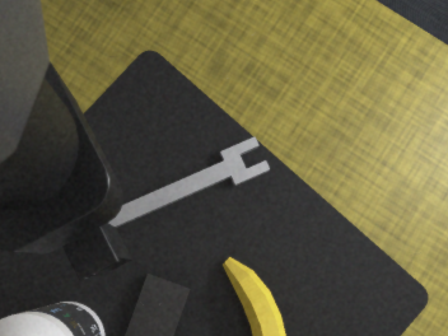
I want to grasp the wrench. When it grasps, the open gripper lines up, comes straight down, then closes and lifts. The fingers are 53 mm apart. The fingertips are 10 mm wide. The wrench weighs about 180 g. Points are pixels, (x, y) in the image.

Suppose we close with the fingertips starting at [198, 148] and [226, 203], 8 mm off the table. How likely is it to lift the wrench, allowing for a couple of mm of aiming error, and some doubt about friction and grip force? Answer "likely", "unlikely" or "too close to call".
too close to call
